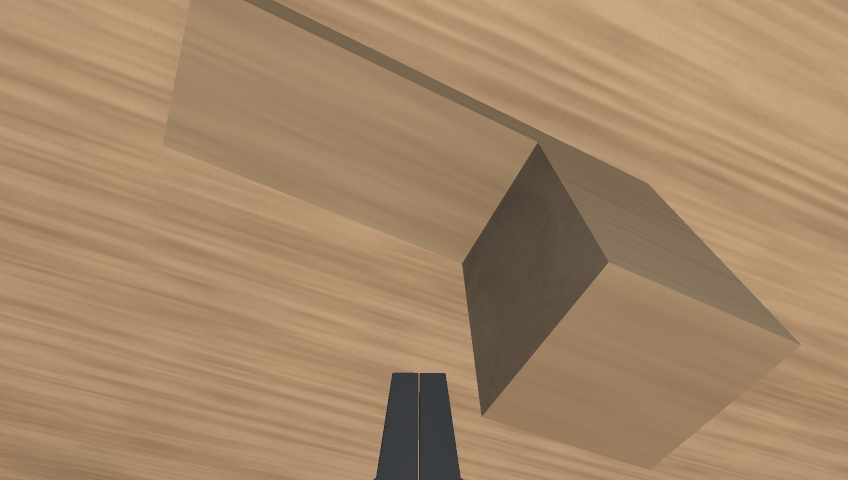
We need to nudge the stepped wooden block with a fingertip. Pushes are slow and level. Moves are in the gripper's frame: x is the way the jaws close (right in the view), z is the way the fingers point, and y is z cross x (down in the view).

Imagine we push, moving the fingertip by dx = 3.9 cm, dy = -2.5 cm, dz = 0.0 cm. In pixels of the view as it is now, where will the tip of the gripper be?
(573, 326)

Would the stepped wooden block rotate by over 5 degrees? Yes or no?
Yes

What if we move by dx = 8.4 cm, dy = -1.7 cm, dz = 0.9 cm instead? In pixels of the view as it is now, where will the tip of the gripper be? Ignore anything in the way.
(721, 329)

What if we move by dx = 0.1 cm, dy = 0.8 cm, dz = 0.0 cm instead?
(420, 412)

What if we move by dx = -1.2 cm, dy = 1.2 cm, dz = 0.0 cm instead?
(378, 423)

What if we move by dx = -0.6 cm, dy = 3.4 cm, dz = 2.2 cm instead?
(401, 408)

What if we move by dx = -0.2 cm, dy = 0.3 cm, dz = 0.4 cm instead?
(412, 390)

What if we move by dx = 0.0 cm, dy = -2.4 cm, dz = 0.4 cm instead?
(419, 320)
